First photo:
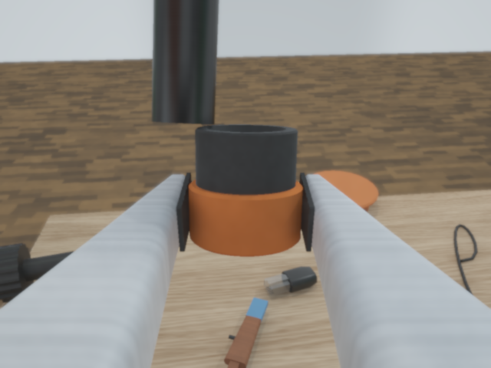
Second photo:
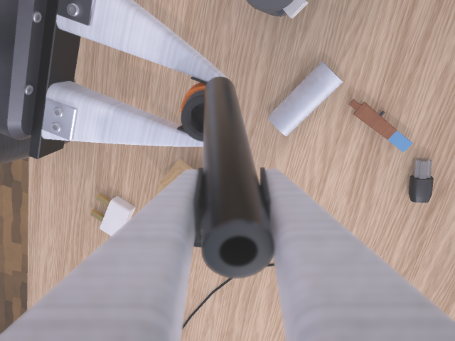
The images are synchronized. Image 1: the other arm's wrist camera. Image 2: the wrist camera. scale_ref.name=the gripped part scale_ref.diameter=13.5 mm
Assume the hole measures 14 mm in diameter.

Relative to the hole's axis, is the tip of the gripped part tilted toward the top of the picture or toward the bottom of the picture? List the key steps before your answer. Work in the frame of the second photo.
Tip at [219, 92]
50 mm back along its center line: [224, 135]
If it were straight, that would be at [215, 127]
The difference has a component of 8.5 px toward the bottom of the picture
At about 3.06 px/mm, that's 8.5 / 3.06 = 2.8 mm
Its tail end leans asin(2.8 / 50) = 3° that way, so its tip points toward the top of the picture
Final answer: Up
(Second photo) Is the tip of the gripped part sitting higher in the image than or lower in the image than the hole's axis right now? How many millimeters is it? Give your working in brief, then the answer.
Tip at [219, 92], hole at [205, 119]
Gap along the axis ≈ 0.7 mm
Pushed straight in, it lands at [219, 91]
Its miss has a component of 27.4 px toward the top of the picture
Scale that way ≈ 2.25 px/mm
Offset = 27.4 / 2.25 = 12.2 mm
Final answer: 12.2 mm higher
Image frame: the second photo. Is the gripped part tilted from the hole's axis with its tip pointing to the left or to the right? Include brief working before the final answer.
Tip at [219, 92]
50 mm back along its center line: [224, 135]
If it were straight, that would be at [215, 127]
The difference has a component of 9.0 px to the right
At about 3.2 px/mm, that's 9.0 / 3.2 = 2.8 mm
Its tail end leans asin(2.8 / 50) = 3° that way, so its tip points to the left
Final answer: Left
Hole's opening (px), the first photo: [246, 128]
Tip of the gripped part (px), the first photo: [183, 123]
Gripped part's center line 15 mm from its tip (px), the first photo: [185, 51]
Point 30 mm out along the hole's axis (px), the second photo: [200, 141]
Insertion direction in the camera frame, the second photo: [0.01, -0.40, 0.92]
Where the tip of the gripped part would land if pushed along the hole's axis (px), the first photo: [183, 126]
